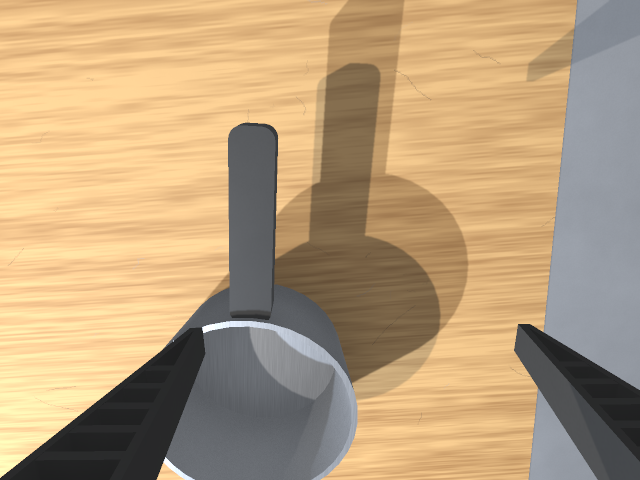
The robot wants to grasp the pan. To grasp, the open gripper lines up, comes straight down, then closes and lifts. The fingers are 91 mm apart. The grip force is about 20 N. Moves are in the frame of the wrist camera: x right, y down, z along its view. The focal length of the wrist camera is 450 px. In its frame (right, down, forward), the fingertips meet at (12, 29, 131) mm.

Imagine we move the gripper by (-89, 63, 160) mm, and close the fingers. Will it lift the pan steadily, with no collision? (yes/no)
yes

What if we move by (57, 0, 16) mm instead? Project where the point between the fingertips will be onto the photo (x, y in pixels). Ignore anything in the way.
(528, 328)

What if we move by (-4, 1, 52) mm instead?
(339, 314)

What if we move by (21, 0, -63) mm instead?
(533, 429)

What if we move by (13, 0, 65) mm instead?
(375, 306)

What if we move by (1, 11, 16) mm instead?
(357, 363)

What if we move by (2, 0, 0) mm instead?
(367, 339)

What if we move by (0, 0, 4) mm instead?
(358, 336)

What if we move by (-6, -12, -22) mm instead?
(342, 308)
